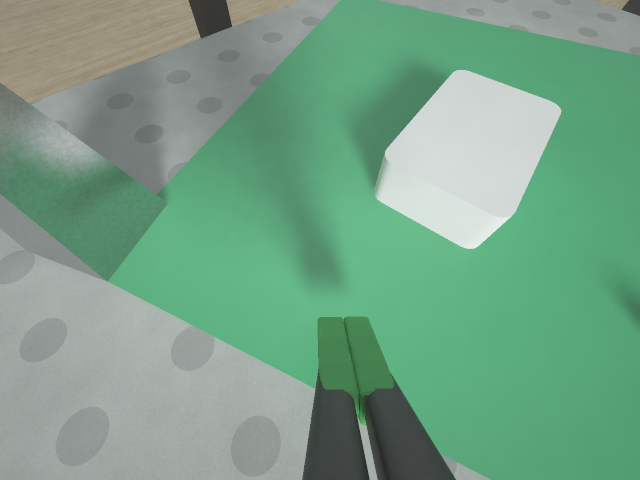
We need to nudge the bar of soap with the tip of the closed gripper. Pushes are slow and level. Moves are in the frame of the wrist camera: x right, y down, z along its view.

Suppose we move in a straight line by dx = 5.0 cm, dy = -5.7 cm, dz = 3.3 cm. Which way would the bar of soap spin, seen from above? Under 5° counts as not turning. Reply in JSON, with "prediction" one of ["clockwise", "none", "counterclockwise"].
{"prediction": "none"}

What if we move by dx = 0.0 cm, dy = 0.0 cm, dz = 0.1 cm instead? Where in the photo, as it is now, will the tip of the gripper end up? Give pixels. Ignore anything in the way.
(342, 327)

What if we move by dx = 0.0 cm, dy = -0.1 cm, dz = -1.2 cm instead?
(346, 337)

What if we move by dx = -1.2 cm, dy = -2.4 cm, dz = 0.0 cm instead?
(309, 260)
